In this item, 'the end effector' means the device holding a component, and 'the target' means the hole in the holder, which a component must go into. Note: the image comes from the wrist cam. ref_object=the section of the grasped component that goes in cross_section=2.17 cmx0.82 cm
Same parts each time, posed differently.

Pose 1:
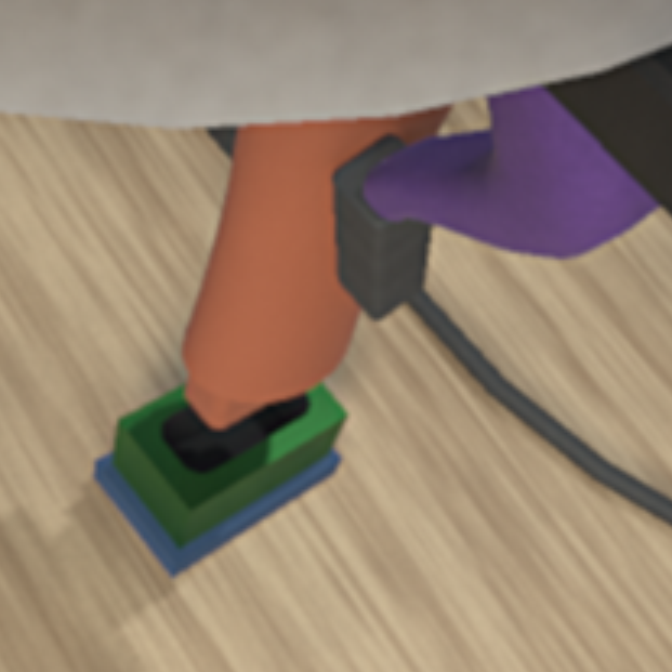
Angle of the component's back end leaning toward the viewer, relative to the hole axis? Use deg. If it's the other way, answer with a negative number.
0
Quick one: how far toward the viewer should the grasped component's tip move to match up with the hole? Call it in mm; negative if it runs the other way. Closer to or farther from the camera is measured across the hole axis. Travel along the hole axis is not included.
-0.5
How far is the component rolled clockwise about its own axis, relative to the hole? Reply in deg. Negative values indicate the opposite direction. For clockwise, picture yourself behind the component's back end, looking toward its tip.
0
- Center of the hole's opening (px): (237, 416)
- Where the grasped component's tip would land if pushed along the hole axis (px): (241, 420)

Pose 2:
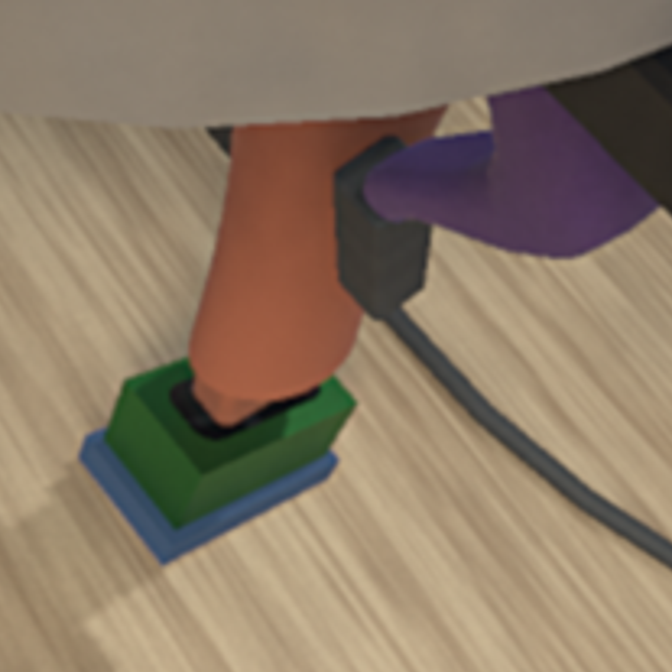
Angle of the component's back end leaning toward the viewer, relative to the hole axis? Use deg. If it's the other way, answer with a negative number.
13
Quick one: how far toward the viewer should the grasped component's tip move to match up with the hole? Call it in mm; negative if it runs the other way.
1.6
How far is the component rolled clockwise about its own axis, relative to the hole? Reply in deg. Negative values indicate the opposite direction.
-1
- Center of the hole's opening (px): (248, 391)
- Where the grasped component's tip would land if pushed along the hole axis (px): (257, 387)

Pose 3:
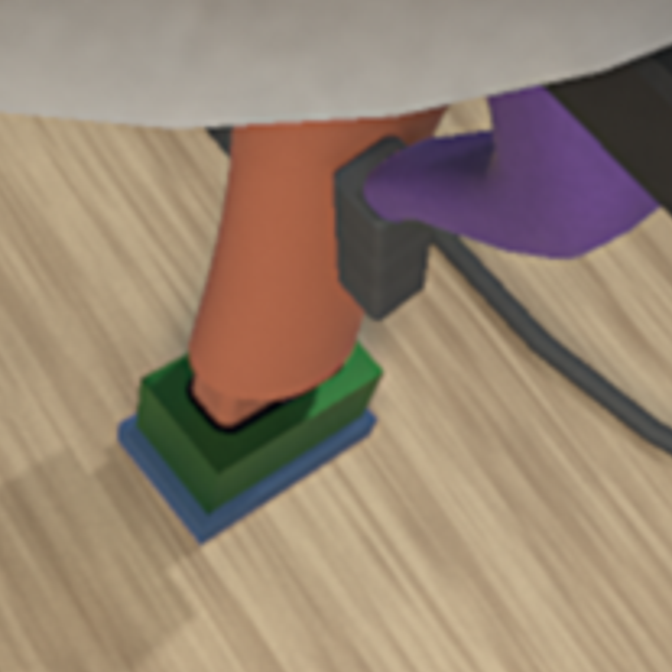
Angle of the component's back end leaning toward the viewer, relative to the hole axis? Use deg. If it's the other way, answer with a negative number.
0
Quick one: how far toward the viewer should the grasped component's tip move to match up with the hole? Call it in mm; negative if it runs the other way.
-0.4
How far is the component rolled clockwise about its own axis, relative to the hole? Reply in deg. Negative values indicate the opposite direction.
0
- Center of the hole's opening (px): (267, 374)
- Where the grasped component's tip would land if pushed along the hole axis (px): (264, 376)

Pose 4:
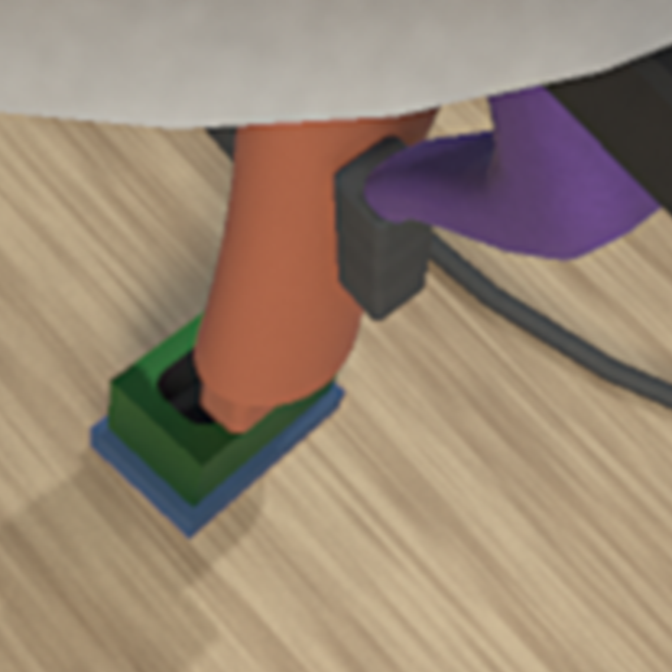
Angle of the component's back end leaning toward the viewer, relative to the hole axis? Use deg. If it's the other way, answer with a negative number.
0
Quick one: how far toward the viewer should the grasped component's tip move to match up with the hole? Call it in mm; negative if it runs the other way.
-1.7
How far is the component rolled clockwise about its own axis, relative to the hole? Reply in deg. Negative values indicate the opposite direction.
0
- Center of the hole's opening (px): (235, 360)
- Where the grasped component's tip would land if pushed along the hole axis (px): (267, 379)

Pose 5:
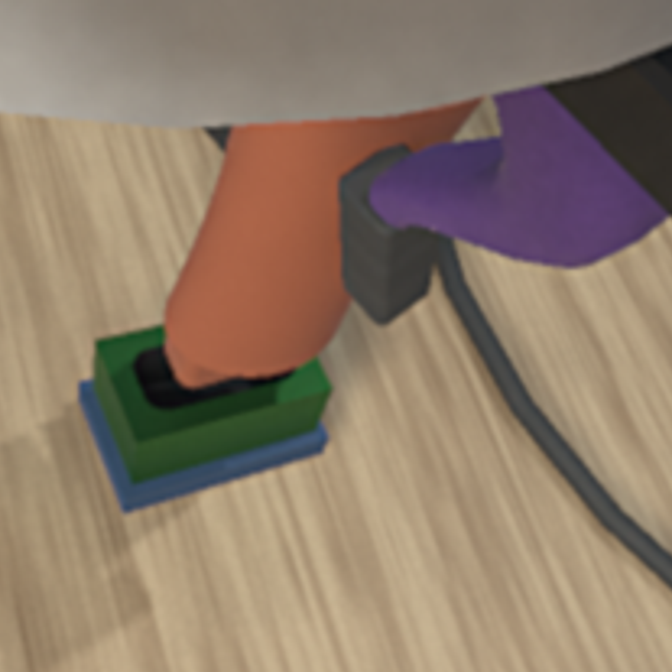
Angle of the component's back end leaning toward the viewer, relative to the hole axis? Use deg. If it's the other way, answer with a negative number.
4
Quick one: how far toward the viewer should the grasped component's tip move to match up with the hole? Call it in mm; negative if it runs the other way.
-0.3
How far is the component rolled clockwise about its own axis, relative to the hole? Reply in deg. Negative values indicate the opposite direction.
-2
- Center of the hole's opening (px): (216, 364)
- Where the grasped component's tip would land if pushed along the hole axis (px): (233, 370)

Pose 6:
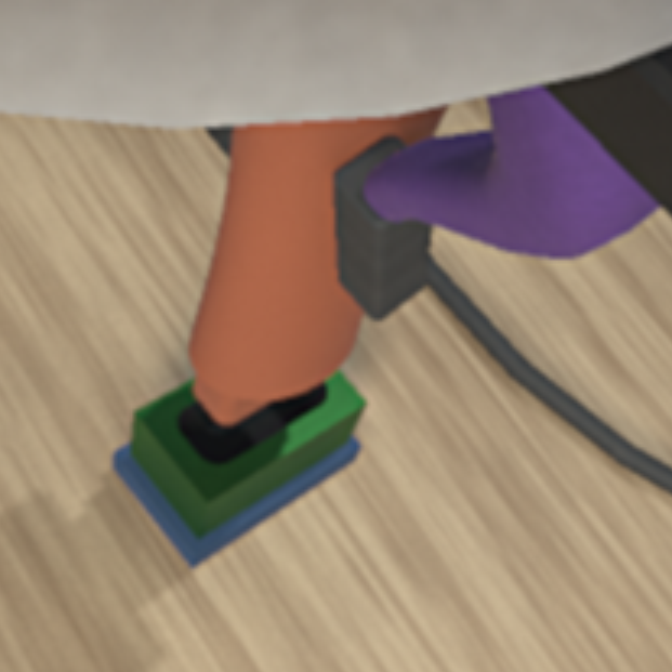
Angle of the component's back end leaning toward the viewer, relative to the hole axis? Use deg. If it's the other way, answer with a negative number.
0
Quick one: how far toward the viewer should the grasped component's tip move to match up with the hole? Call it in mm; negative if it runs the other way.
0.0
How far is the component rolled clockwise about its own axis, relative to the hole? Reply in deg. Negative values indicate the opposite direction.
0
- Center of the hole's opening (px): (254, 406)
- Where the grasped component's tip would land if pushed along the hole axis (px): (254, 406)

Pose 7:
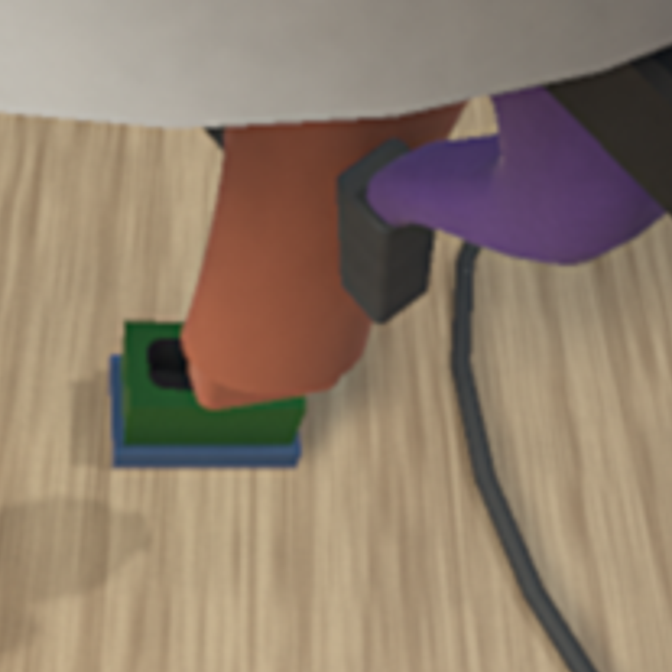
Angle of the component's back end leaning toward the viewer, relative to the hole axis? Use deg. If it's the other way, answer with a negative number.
1
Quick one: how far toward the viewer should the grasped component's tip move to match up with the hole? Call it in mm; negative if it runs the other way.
-20.6
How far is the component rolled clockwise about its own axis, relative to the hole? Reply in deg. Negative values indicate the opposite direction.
-11
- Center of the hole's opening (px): (216, 364)
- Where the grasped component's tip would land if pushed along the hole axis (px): (234, 472)

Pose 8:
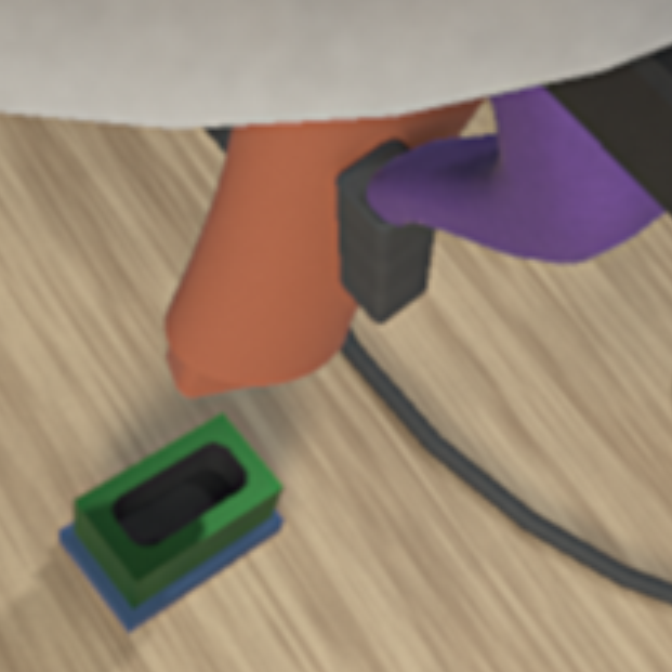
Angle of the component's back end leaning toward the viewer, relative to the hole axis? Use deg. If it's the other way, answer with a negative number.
1
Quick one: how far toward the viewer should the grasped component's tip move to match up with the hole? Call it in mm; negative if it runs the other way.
4.8
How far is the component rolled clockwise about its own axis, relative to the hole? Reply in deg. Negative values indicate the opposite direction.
18
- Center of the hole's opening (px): (181, 492)
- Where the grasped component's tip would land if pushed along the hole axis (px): (212, 474)
